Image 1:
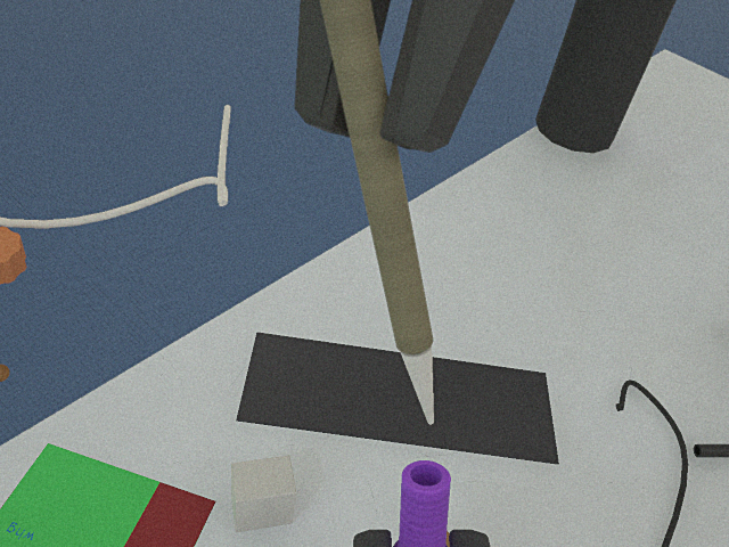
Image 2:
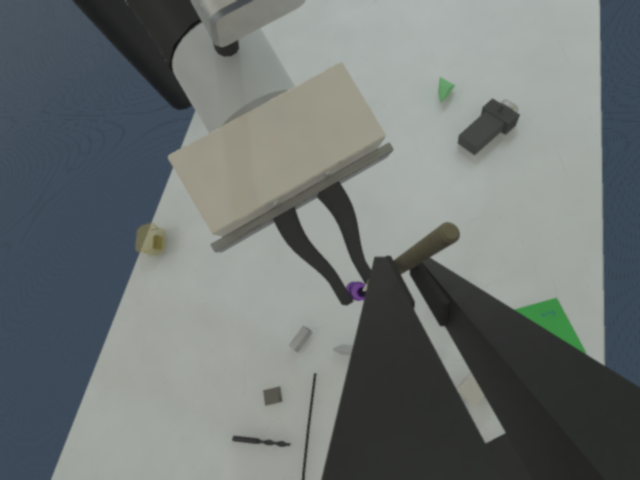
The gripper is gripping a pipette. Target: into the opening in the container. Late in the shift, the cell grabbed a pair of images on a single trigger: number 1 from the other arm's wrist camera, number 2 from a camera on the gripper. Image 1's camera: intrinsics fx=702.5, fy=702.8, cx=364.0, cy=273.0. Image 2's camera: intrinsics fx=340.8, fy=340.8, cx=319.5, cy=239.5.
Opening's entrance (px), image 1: [426, 475]
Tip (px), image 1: [430, 422]
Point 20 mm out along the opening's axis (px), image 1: [431, 386]
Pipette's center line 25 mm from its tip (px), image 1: [407, 307]
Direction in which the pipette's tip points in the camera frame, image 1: [0.20, 0.84, 0.50]
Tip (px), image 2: [363, 290]
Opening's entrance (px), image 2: [362, 292]
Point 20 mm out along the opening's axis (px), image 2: [367, 293]
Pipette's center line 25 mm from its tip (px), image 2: [377, 281]
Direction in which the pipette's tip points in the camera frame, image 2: [-0.13, 0.31, 0.94]
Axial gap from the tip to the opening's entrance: 1.4 cm
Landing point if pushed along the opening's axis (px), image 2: [360, 289]
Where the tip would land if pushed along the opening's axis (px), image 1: [427, 481]

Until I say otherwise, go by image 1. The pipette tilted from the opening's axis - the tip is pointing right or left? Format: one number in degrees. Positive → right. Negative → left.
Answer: 11

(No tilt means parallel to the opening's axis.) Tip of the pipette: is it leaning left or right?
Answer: Right.

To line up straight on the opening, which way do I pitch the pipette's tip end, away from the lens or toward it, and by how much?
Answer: Toward the lens, 7°

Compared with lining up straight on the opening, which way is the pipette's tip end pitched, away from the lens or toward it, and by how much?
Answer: Away from the lens, 7°

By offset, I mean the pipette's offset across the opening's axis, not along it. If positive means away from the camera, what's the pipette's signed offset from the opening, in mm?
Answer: -2 mm
